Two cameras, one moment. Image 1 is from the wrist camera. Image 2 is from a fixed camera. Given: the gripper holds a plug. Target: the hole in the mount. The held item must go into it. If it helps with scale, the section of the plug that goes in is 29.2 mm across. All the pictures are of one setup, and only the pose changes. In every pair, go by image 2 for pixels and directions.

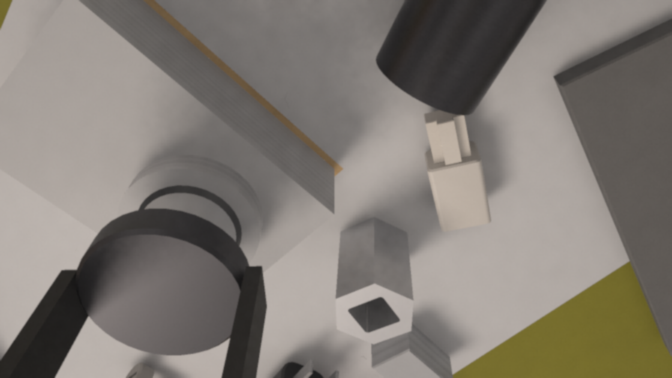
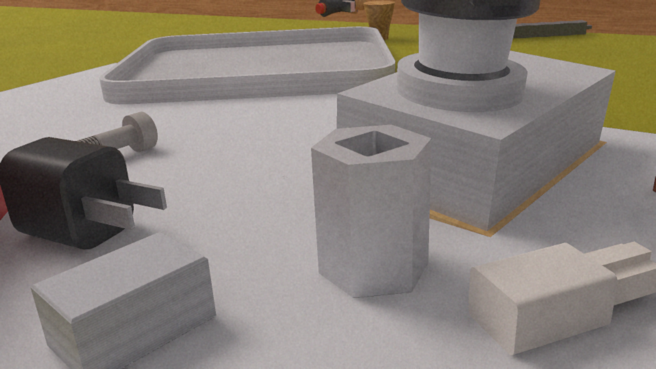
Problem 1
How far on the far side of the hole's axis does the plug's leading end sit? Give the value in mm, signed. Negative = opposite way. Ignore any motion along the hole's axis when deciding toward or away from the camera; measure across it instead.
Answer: 0.0
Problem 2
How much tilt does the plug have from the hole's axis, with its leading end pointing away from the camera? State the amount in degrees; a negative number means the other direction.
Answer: 0.0
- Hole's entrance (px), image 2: (461, 66)

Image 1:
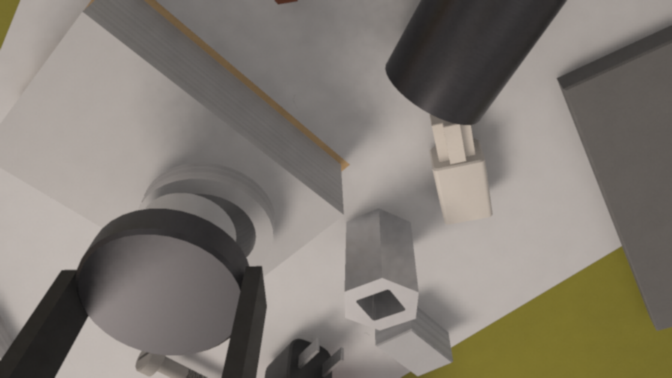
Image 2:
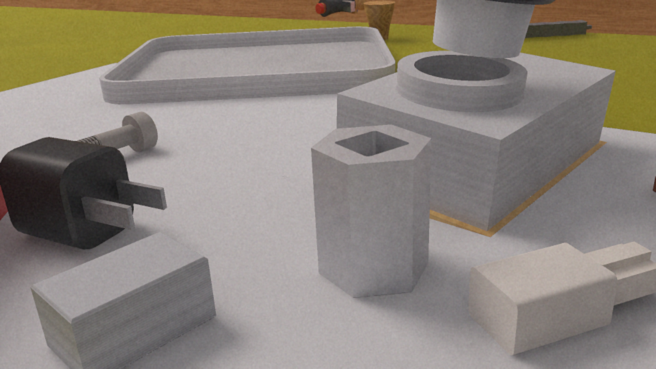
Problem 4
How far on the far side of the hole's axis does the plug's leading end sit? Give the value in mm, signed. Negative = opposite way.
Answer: 4.6
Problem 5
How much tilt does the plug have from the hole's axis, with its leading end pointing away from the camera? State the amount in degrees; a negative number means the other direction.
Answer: -2.8
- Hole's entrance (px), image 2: (461, 66)

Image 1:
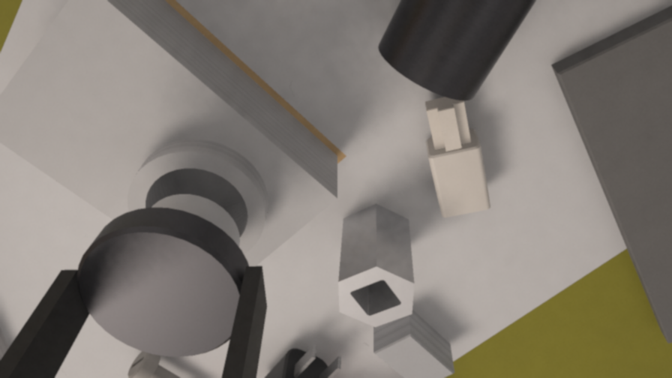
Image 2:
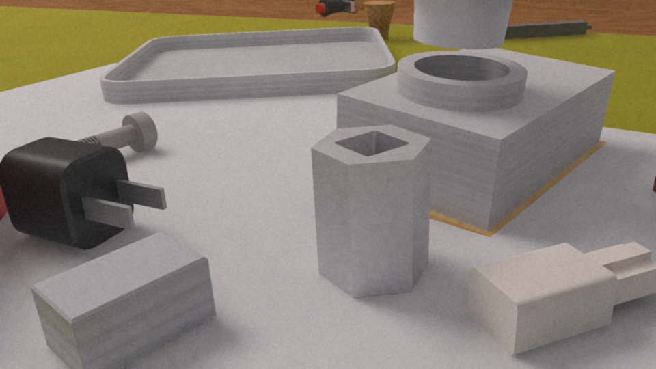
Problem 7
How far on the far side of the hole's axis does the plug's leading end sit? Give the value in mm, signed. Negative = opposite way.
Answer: -0.9
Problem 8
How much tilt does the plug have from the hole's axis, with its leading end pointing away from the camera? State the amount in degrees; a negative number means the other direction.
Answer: -2.8
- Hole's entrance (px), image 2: (461, 66)
